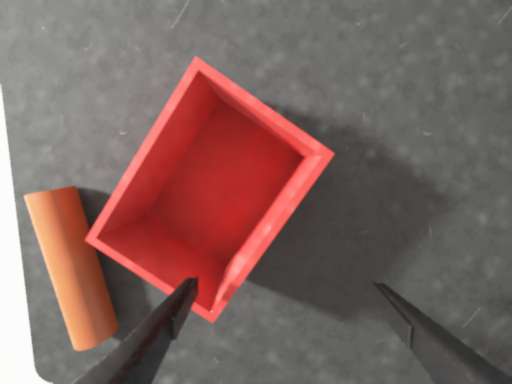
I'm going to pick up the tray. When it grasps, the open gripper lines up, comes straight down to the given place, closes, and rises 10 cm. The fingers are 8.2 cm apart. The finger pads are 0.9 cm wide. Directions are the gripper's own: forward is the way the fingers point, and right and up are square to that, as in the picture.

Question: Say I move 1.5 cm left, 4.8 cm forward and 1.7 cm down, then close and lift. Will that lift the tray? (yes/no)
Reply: no

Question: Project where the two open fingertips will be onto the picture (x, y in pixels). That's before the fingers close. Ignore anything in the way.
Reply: (196, 272) and (317, 276)

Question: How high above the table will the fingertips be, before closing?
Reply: 1.6 cm

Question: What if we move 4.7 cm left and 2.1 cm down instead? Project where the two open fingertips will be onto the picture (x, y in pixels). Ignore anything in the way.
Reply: (106, 321) and (270, 327)

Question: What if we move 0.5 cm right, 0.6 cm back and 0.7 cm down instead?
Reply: (207, 306) and (386, 312)

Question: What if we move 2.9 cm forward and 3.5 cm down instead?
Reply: (212, 315) and (347, 320)

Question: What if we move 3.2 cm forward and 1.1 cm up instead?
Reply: (212, 241) and (349, 244)

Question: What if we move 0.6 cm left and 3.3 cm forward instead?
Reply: (203, 258) and (338, 261)

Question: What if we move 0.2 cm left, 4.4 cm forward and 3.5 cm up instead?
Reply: (211, 199) and (341, 201)

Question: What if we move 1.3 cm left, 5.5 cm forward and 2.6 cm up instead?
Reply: (200, 208) and (320, 211)

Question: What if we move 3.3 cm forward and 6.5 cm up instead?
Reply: (211, 151) and (354, 153)
